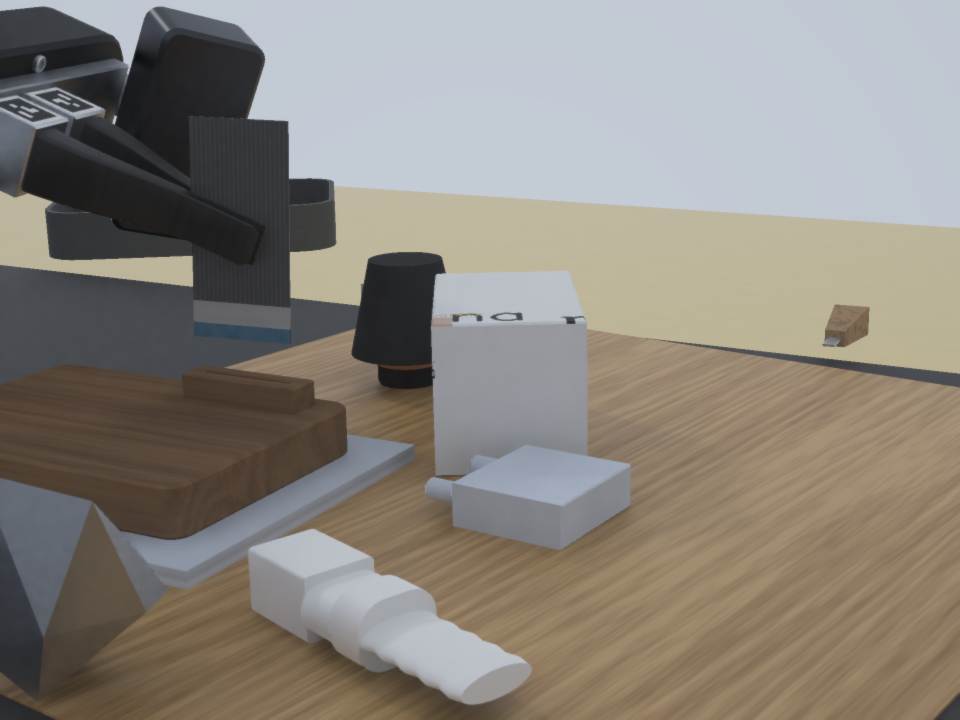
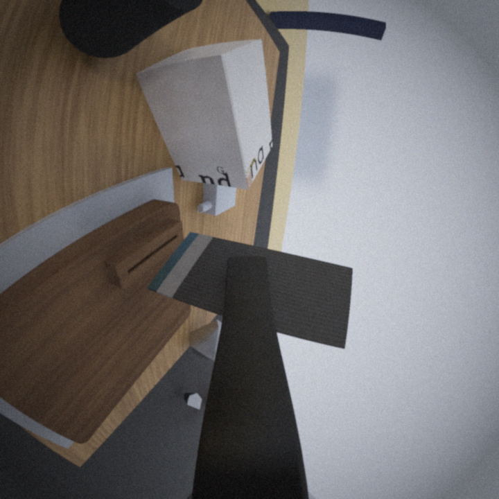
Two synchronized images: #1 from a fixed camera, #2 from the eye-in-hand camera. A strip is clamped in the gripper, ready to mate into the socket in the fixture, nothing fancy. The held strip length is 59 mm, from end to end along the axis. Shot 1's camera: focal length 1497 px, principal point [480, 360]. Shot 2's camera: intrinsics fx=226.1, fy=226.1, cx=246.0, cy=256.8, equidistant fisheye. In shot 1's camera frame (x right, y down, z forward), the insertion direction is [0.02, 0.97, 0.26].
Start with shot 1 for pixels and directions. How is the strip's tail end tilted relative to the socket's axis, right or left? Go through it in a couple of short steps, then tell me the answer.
Leading end at [242, 339]
50 mm back along its center line: [238, 154]
If it were straight, that would be at [230, 155]
The difference has a component of 8.4 px right
At about 3.85 px/mm, that's 8.4 / 3.85 = 2.2 mm
Its tail end leans asin(2.2 / 50) = 3° that way, so its leading end points left
Answer: right
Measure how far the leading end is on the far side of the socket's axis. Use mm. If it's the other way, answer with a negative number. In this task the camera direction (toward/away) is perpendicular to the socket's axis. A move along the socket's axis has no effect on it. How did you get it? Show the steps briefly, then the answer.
Shot 1: leading end at [242, 339], socket at [247, 376]
Shot 2: leading end at [170, 257], socket at [155, 252]
Let g be the gap along the axis, d the offset away from shot 1's camera, and s the offset to the right in shot 1
s ≈ -0.6 mm
In shot 1 it looks 10.1 mm out along the axis: 0.96 g + 0.26 d = 10.1
In shot 2 it looks 5.7 mm out along the axis: 0.77 g - 0.62 d + 0.11 s = 5.7
Solving: g = 9.8 mm, d = 2.8 mm
Answer: 2.8
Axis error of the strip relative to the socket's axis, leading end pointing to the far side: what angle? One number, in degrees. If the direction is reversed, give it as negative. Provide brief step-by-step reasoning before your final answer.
Leading end at [242, 339]
50 mm back along its center line: [238, 154]
If it were straight, that would be at [230, 155]
The difference has a component of 0.0 px to the far side
At about 0.46 px/mm, that's 0.0 / 0.46 = 0.0 mm
Its tail end leans asin(0.0 / 50) = 0° that way
Answer: 0
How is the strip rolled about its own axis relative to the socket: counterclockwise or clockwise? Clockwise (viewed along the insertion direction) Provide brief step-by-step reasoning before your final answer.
Across its leading end, its midline runs from [196, 335] to [289, 343]
Matched to the socket, that would run from [202, 333] to [283, 346]
So it's rolled about 13° counterclockwise
Answer: counterclockwise
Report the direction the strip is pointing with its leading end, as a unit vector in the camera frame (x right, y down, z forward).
[-0.02, 0.97, 0.25]
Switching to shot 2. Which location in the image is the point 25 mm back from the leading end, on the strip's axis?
[237, 276]
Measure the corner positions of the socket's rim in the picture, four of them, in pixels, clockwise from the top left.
[128, 270], [177, 234], [177, 237], [129, 274]
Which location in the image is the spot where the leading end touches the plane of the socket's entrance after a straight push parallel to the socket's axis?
[150, 250]
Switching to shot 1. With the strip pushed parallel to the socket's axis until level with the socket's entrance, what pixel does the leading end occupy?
[244, 374]
